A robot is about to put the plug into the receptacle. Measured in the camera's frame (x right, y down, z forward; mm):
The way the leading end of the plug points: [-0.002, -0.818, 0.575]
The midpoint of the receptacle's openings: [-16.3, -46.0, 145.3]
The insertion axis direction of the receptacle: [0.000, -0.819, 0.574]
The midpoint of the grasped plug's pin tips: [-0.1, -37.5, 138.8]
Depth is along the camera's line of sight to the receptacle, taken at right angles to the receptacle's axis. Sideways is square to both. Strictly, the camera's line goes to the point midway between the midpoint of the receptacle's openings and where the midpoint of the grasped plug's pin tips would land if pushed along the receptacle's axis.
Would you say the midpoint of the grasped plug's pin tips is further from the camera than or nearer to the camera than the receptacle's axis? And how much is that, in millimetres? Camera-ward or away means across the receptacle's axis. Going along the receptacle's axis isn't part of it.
Nearer, 2 mm

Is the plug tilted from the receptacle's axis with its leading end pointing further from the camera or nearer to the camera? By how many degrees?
0 deg

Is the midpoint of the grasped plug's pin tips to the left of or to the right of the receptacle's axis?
Right
